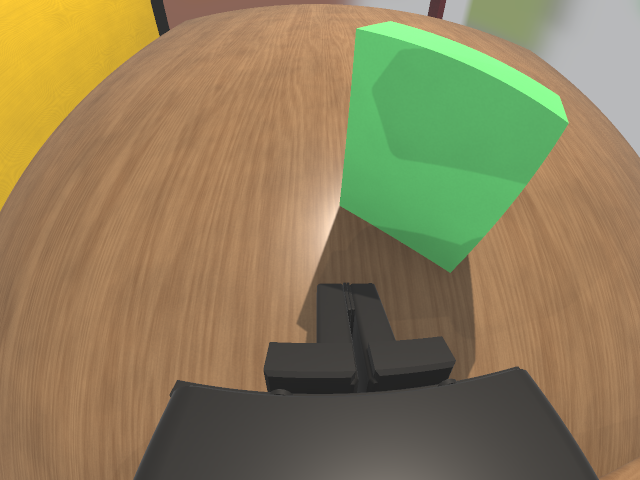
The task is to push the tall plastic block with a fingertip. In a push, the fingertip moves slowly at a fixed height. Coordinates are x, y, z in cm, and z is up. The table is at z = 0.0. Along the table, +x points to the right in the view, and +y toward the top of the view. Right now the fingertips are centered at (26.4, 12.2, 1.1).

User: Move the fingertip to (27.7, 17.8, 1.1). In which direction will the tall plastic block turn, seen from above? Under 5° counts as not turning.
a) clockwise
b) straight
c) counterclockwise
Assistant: a

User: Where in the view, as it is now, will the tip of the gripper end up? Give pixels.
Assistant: (367, 190)

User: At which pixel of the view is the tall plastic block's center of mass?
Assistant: (432, 157)
